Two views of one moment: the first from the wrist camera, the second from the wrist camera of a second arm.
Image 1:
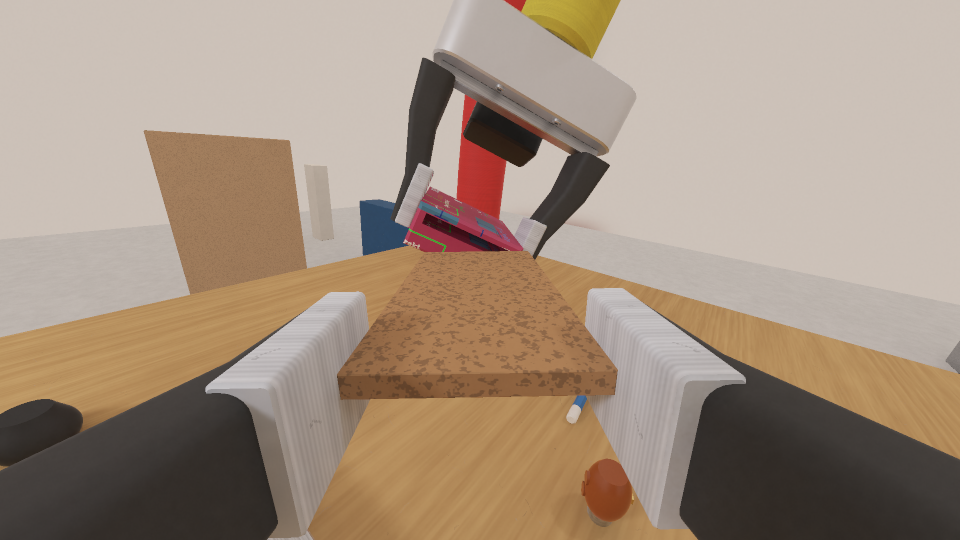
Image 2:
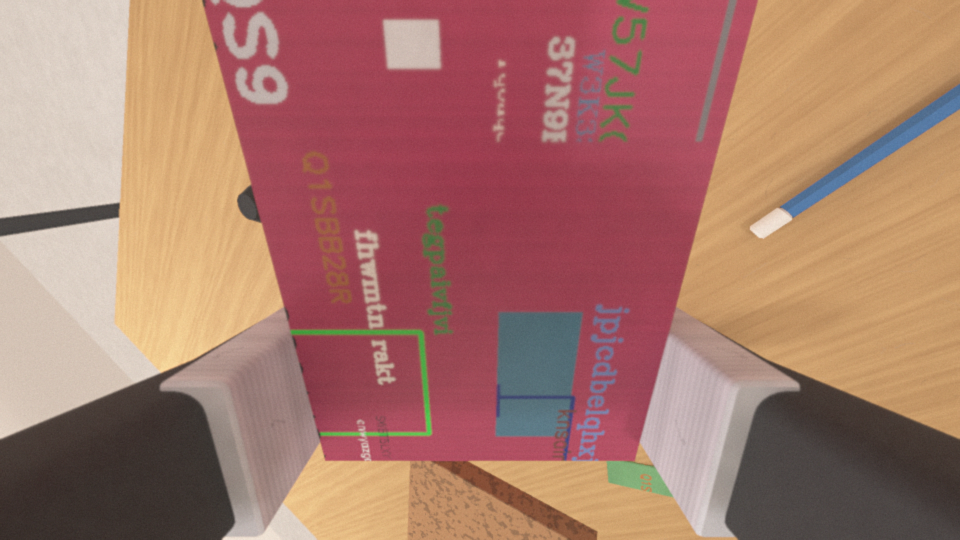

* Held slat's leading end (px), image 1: (476, 256)
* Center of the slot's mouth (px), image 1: (467, 238)
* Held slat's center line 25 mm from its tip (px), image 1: (476, 271)
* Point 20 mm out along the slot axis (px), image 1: (469, 248)
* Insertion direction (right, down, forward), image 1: [-0.09, -0.35, 0.93]
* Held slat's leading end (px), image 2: (495, 486)
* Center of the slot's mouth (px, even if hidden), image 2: (477, 434)
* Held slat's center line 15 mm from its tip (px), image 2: (488, 525)
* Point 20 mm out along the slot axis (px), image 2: (477, 493)
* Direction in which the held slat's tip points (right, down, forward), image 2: [0.10, -0.94, -0.34]
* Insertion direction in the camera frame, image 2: [0.00, -0.93, -0.38]
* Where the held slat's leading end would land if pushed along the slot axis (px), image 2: (497, 426)
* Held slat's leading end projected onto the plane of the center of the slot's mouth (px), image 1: (473, 245)
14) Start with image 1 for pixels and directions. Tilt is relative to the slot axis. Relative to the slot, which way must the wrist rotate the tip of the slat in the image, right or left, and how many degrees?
Left, 3 degrees
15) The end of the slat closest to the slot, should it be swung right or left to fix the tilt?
It should be swung left.
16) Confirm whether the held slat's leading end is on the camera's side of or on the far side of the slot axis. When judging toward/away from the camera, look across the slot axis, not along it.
Far side
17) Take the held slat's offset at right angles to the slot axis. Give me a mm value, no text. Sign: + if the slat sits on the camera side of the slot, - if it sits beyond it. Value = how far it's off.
-4.5
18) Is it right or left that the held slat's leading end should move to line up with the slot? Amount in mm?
2.2 mm left
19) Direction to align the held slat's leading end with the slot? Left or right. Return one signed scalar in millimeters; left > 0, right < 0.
2.2
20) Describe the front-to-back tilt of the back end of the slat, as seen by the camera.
Leaning toward the camera
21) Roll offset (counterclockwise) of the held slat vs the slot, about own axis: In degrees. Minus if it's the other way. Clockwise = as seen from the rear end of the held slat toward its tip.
27
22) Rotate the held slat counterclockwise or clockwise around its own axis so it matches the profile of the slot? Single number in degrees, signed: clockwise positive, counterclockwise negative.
27
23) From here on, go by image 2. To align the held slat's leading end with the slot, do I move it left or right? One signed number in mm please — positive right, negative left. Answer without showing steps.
-4.5
